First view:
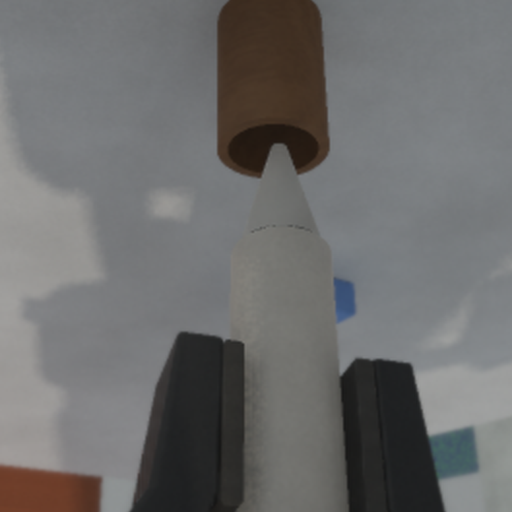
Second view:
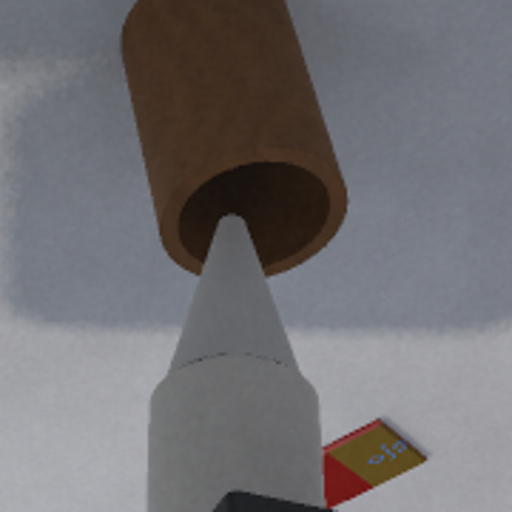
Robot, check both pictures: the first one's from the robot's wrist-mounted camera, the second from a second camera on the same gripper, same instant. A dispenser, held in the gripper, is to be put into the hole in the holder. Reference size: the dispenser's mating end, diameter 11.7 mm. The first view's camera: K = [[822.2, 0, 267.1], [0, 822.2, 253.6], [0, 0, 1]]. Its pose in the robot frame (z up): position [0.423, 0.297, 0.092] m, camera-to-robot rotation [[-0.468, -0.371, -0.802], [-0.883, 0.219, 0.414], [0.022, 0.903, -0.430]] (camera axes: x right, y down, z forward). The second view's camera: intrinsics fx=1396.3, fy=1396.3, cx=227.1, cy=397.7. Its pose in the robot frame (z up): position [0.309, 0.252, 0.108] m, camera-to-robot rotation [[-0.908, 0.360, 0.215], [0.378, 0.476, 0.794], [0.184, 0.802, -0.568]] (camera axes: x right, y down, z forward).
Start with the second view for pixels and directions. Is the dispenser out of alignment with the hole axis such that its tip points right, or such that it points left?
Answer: right

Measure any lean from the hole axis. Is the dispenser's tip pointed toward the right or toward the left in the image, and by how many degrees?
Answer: Toward the right, 9.9°

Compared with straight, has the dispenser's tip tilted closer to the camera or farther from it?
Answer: Farther from the camera.

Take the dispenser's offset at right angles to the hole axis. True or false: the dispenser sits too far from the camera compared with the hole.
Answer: False

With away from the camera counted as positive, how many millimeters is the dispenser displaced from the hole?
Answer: -1 mm

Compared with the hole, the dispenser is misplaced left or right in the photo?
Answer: Left

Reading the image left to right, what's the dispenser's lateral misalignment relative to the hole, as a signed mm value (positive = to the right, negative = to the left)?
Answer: -2 mm

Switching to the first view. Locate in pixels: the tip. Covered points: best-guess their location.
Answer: (279, 148)

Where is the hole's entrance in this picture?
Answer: (273, 150)

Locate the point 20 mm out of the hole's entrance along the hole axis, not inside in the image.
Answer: (276, 270)

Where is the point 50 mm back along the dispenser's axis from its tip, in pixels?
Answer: (286, 475)

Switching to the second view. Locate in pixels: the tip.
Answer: (231, 224)

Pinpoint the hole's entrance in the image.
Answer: (254, 218)

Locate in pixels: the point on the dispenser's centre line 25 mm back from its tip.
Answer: (235, 463)

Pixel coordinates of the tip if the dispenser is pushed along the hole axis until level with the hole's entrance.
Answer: (229, 213)

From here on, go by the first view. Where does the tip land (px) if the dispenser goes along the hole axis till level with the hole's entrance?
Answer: (278, 141)

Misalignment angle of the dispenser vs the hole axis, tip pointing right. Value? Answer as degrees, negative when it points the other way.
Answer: 0.5

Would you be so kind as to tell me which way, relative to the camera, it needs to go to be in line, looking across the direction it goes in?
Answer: Away from the camera
